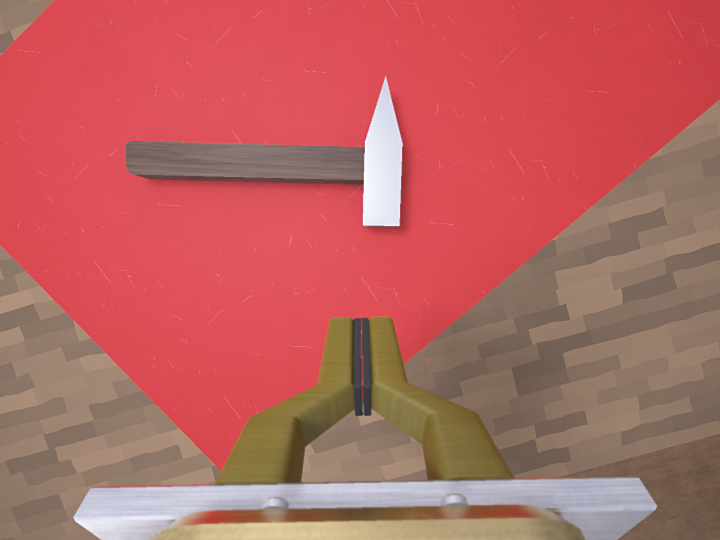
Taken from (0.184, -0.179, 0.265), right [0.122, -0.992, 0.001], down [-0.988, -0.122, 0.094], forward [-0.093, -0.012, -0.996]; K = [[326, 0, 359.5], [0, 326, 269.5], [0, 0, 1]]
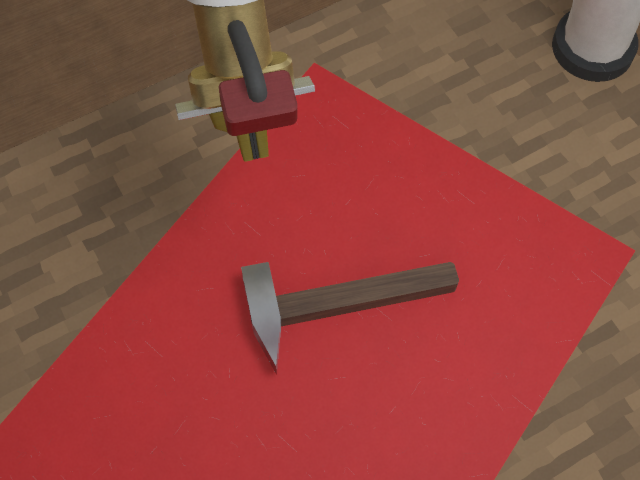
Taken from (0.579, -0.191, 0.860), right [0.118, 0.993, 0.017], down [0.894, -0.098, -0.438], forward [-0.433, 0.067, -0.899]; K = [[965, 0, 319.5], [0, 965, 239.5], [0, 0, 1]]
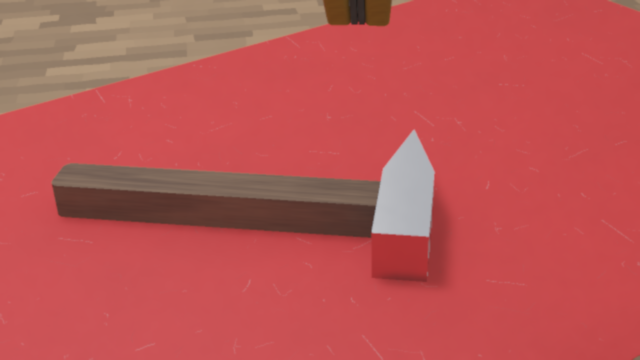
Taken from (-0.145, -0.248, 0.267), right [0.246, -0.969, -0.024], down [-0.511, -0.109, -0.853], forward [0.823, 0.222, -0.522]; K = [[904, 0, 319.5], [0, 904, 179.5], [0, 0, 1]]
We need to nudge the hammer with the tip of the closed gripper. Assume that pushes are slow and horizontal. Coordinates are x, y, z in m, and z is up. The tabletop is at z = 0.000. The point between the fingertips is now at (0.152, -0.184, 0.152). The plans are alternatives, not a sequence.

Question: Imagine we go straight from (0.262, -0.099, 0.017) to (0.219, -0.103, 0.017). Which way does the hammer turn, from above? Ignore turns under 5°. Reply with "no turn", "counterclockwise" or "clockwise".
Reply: counterclockwise

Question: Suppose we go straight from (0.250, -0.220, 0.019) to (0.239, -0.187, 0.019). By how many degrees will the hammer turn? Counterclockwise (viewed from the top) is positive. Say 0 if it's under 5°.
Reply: 0

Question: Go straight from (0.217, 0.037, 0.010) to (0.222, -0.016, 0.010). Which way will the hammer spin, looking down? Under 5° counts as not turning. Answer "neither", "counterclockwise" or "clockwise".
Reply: neither

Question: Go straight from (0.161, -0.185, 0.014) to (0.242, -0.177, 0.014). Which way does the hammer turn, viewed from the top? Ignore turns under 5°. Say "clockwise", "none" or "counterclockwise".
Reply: none
